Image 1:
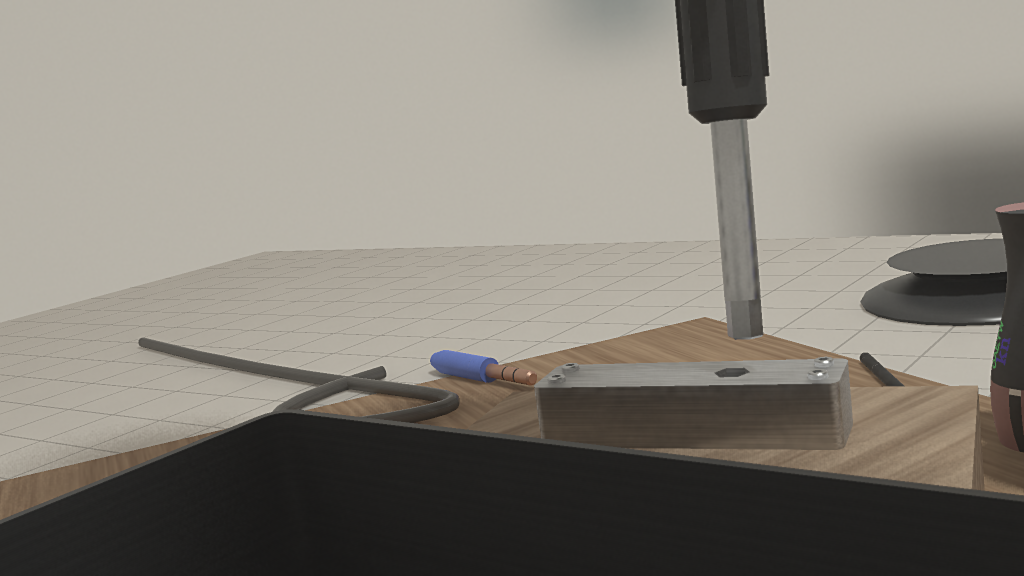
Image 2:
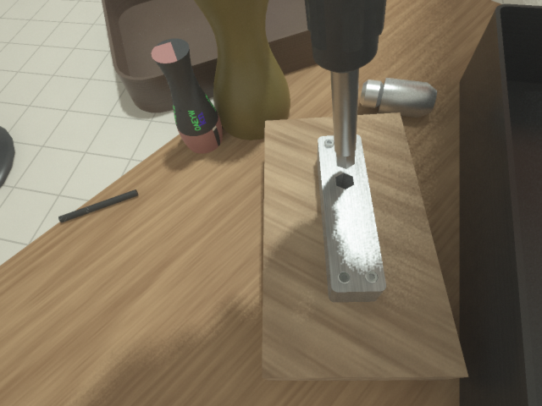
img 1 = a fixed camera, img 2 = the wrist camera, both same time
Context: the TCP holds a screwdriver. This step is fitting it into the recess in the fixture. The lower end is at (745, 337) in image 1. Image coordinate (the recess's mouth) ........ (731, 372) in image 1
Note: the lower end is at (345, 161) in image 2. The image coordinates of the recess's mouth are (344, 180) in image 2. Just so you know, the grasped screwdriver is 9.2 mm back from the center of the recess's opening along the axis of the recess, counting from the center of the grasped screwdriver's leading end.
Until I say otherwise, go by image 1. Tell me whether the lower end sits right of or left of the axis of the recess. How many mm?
Right, 4 mm
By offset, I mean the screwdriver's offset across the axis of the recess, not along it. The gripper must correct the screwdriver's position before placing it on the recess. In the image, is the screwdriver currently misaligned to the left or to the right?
To the right
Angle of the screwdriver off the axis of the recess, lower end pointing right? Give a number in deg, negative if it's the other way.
-1
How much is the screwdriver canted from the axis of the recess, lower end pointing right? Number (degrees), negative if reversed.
-1
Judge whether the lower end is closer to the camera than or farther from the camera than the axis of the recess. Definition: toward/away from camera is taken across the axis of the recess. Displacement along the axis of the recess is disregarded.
Closer
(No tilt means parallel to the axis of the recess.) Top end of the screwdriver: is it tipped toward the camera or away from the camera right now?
away
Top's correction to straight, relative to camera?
6° toward the camera.
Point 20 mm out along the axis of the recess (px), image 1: (724, 297)
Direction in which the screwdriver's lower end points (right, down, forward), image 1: [0.10, 0.99, 0.09]
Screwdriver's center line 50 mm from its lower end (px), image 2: (344, 71)
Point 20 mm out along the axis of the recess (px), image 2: (349, 154)
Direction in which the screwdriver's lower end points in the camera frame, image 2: [0.19, 0.49, 0.85]
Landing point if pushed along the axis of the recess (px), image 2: (343, 173)
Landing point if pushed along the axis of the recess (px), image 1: (749, 371)
